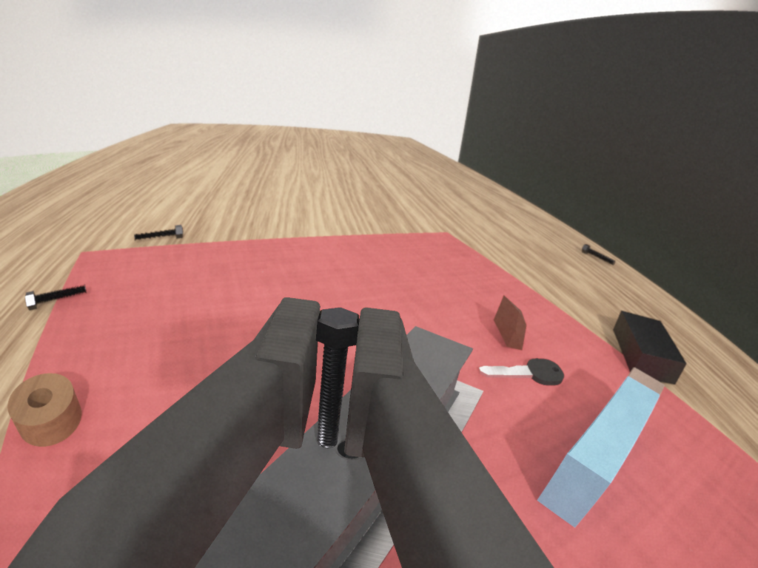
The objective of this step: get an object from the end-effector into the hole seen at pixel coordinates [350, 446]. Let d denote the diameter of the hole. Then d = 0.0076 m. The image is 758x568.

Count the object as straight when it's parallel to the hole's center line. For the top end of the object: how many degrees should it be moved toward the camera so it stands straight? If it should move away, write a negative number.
+5°

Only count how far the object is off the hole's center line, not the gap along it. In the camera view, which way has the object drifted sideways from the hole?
To the left

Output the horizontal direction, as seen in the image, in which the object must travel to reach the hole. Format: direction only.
right
